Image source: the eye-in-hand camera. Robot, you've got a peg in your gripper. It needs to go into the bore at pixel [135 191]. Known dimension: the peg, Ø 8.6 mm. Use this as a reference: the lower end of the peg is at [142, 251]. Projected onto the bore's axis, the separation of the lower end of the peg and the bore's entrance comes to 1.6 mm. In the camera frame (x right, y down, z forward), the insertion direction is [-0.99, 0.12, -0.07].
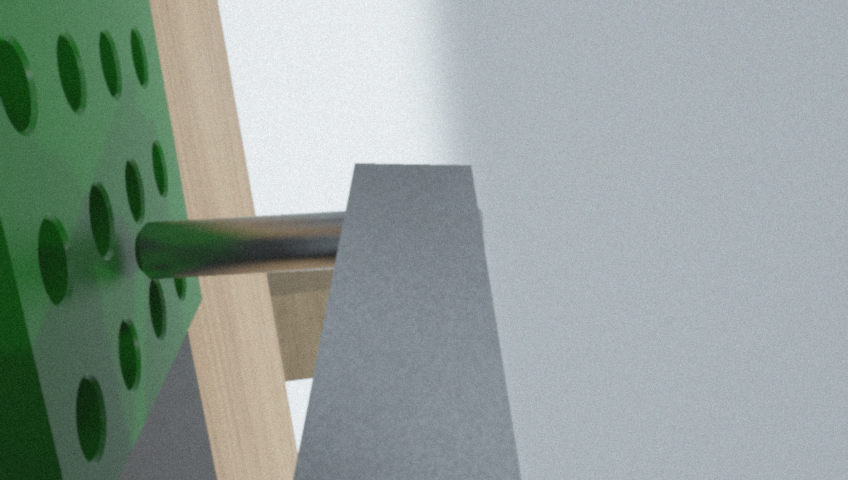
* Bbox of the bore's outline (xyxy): [126, 160, 144, 221]
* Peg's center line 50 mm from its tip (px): [476, 231]
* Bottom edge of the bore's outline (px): [139, 221]
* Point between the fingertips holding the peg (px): [412, 189]
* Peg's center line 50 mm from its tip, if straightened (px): [471, 211]
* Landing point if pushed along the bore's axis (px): [131, 252]

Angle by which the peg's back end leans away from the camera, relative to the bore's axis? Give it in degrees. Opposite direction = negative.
-7

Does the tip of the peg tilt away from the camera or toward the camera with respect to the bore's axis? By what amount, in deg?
Away, 7°

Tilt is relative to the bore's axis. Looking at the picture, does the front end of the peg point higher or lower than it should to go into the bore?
higher

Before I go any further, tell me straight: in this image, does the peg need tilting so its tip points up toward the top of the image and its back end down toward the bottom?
No

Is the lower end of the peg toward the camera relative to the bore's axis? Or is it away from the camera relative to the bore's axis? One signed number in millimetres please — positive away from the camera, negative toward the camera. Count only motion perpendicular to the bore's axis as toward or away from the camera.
-7.3

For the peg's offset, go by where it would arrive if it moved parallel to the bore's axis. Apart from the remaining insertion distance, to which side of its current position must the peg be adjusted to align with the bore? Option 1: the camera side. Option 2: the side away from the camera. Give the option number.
2

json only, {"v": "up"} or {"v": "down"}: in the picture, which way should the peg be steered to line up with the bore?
{"v": "up"}
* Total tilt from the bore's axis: 8°
